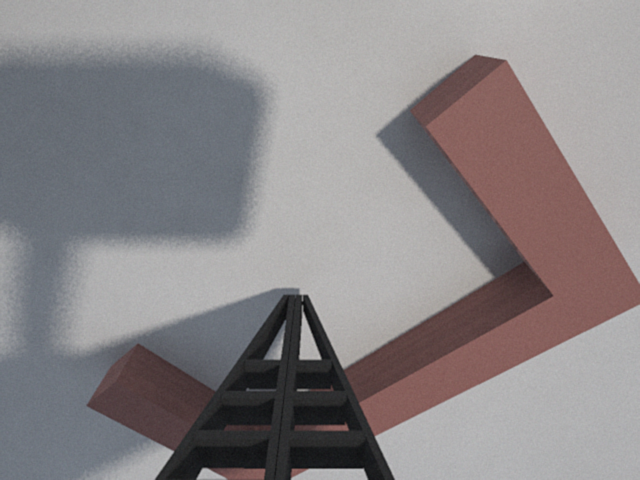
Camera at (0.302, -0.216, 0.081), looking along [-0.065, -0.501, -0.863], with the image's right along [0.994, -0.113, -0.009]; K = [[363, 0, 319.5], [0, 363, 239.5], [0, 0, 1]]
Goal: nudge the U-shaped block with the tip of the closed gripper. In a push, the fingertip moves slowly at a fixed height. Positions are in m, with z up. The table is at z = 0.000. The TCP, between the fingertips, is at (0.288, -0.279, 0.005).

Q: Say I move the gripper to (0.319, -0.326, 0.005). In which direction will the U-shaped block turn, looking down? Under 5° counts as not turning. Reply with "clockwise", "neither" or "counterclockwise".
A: neither

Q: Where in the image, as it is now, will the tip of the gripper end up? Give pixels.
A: (410, 405)
